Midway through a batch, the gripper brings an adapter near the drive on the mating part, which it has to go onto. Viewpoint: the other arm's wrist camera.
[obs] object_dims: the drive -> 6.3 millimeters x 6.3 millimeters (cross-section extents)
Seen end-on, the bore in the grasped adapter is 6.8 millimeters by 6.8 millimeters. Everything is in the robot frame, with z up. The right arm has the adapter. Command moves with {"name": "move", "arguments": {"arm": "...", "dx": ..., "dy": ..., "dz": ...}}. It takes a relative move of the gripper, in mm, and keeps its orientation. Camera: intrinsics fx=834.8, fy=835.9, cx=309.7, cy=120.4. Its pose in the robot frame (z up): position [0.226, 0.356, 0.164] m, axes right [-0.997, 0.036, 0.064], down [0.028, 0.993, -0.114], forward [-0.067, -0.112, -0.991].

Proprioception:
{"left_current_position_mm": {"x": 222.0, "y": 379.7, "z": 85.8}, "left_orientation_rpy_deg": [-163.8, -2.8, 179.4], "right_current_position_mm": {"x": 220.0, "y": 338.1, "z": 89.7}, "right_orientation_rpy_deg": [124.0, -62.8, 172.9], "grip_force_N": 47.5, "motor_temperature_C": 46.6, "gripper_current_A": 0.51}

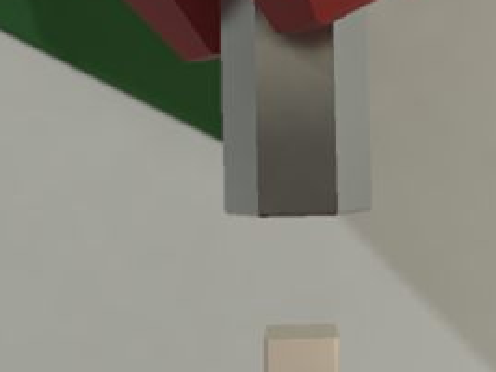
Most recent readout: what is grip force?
47.5 N
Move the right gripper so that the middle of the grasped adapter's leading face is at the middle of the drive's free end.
{"name": "move", "arguments": {"arm": "right", "dx": 0.1, "dy": 10.3, "dz": -0.6}}
